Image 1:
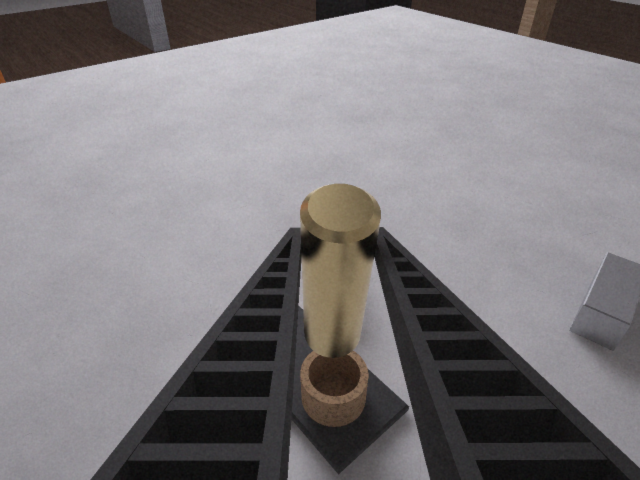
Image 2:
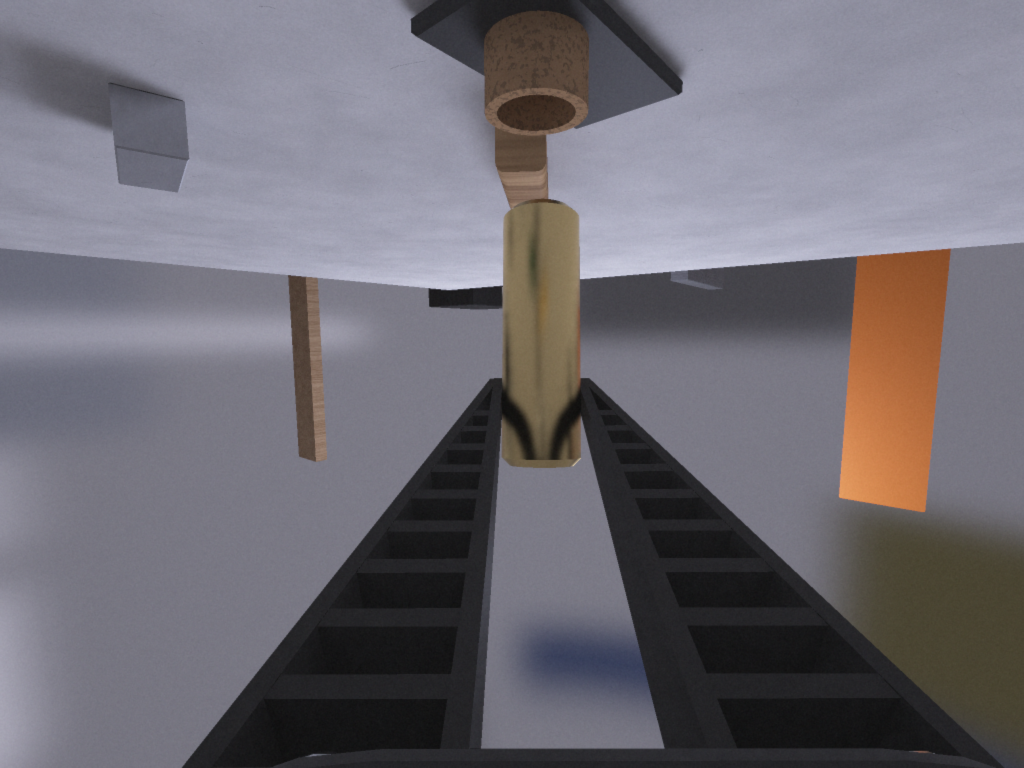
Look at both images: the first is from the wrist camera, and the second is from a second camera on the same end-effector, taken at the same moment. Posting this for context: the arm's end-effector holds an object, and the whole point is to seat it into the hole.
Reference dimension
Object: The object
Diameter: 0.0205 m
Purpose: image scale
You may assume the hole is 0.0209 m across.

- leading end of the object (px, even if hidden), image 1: (332, 333)
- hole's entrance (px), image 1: (334, 372)
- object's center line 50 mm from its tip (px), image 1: (338, 249)
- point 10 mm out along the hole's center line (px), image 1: (334, 357)
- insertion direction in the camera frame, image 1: [0.01, 0.78, 0.63]
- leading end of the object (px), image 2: (541, 213)
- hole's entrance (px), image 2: (536, 114)
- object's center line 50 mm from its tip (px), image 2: (541, 398)
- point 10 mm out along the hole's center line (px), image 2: (536, 153)
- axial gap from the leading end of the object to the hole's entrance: 26 mm
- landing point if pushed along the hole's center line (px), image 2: (541, 112)
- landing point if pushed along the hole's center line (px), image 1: (331, 374)
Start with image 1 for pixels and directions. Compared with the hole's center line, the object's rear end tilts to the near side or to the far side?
near side
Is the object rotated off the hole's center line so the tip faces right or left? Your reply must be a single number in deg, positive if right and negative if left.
-1
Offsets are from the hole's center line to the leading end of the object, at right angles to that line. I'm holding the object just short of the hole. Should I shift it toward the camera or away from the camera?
I should shift it away from the camera.
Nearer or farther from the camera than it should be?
nearer
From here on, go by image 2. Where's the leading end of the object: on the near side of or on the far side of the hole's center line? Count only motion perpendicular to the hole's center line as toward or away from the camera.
near side
